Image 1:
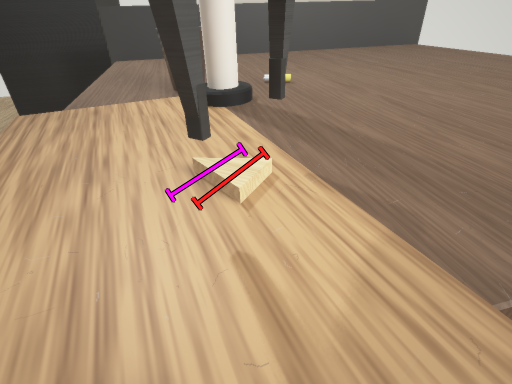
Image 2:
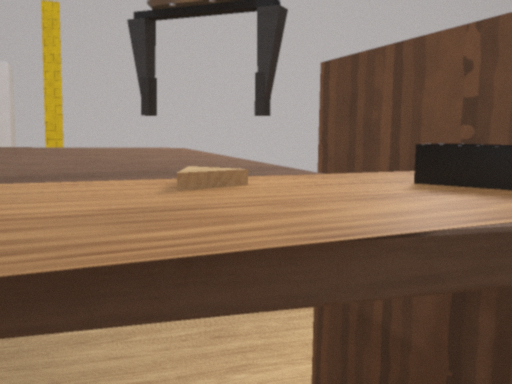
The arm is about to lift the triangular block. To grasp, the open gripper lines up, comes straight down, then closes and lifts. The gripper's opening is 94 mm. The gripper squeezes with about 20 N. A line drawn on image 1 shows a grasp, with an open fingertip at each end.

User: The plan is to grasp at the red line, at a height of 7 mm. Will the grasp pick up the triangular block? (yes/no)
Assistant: yes
